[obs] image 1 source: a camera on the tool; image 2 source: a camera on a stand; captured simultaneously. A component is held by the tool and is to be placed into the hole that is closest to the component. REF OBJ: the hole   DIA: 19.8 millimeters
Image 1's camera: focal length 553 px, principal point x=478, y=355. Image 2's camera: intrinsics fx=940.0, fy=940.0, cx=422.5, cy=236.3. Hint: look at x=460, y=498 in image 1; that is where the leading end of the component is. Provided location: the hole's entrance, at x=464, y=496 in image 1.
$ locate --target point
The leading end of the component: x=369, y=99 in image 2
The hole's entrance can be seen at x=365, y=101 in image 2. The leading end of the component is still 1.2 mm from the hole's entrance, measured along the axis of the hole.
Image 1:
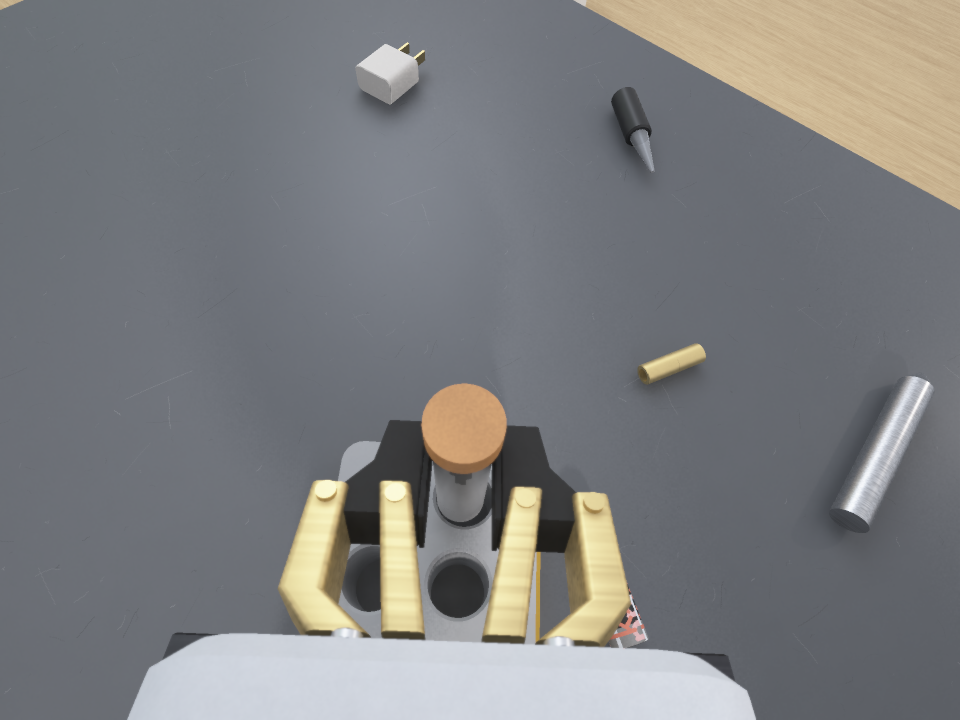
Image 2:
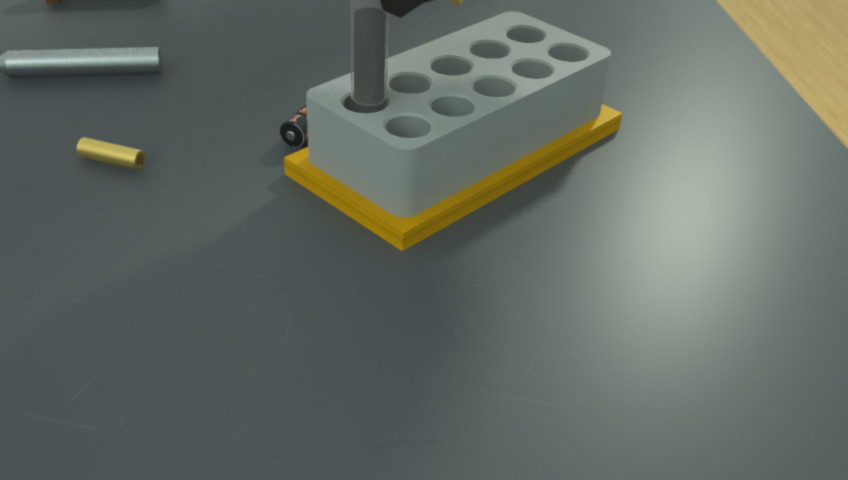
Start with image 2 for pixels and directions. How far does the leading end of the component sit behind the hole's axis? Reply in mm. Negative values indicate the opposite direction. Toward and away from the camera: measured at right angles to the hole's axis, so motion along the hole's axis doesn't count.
0
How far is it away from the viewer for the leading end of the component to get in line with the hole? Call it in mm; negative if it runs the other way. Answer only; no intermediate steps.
0
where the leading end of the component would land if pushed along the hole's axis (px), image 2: x=369, y=101
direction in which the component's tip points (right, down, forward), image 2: [-0.04, 0.80, 0.60]
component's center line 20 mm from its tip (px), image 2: x=369, y=58
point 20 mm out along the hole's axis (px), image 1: x=465, y=481
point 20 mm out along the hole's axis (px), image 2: x=365, y=60
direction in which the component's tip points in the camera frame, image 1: [-0.04, 0.46, 0.88]
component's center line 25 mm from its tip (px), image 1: x=461, y=479
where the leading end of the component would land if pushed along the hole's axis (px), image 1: x=460, y=499
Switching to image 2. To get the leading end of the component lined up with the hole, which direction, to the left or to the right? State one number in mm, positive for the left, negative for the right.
2
